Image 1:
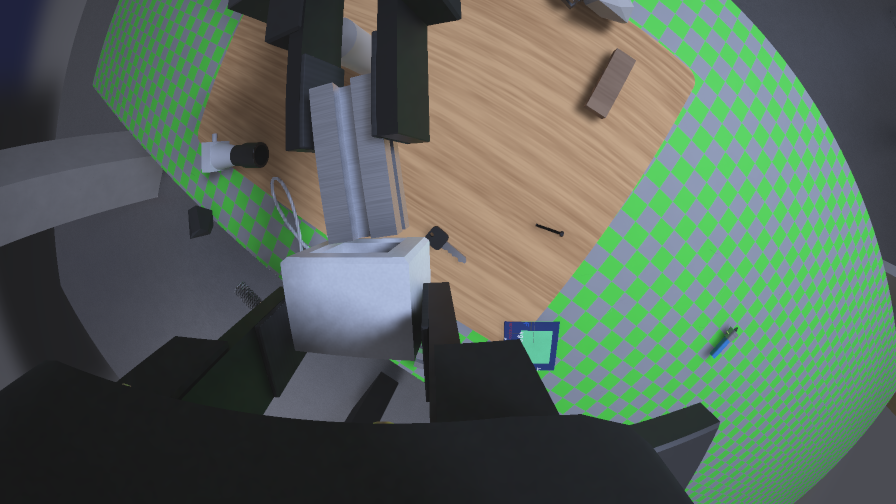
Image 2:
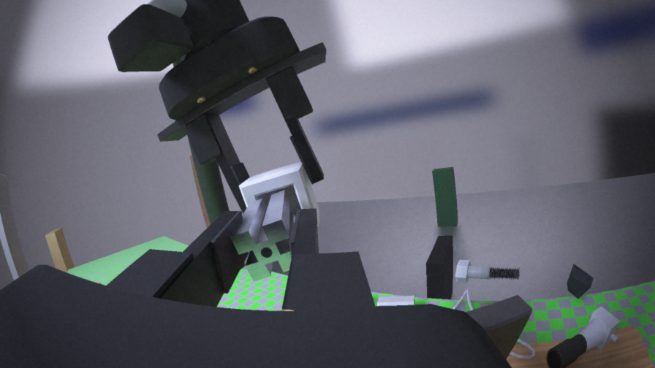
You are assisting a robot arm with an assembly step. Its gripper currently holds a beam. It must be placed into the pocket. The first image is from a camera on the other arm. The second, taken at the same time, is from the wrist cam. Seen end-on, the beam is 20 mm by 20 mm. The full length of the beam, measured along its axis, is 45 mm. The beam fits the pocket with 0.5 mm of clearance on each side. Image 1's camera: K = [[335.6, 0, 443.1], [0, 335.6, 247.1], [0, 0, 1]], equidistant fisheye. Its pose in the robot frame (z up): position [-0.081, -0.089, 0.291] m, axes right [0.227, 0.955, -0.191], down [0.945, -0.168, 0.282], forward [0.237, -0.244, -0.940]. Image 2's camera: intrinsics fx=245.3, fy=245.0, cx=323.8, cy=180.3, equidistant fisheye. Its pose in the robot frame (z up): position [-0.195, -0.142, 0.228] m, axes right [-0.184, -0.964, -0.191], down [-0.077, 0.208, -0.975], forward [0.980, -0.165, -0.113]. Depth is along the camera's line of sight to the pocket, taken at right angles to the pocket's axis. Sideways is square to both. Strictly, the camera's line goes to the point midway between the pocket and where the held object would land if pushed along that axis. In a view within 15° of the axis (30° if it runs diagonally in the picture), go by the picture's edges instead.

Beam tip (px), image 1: [371, 234]
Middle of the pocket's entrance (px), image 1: [360, 245]
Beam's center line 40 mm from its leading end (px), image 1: [353, 105]
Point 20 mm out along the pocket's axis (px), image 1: [357, 178]
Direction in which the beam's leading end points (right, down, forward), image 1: [0.14, 0.98, 0.16]
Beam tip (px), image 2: [274, 213]
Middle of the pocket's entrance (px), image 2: [280, 209]
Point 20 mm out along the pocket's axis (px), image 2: [274, 222]
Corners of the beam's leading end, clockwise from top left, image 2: [249, 202], [284, 190], [298, 223], [264, 235]
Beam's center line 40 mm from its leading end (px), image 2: [267, 246]
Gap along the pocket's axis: 3.0 mm
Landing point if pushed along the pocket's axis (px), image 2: [274, 211]
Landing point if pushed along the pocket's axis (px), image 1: [372, 244]
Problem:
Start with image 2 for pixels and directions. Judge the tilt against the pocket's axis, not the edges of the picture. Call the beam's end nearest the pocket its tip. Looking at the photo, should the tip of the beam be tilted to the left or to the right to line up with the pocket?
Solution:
To the right.
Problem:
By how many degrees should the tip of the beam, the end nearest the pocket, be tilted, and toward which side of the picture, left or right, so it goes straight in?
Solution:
5° to the right
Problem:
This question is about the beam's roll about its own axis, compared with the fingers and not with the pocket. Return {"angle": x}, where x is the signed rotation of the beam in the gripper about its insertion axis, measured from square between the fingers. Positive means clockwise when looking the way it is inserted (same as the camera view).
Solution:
{"angle": -16}
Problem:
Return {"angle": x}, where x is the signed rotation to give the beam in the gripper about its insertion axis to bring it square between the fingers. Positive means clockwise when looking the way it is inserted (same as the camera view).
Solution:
{"angle": 16}
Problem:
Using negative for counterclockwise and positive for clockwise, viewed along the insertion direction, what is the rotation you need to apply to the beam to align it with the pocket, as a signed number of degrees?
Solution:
+2°
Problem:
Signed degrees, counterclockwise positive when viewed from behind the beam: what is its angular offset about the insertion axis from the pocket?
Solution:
+2
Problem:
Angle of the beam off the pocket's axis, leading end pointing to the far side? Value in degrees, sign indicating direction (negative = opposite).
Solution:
+4
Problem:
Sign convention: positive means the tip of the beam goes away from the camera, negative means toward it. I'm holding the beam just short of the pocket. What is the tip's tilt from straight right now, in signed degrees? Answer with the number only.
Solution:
4
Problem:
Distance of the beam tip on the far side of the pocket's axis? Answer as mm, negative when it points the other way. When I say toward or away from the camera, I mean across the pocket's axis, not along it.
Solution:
+2.9
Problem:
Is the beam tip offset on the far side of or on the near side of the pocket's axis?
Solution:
Far side
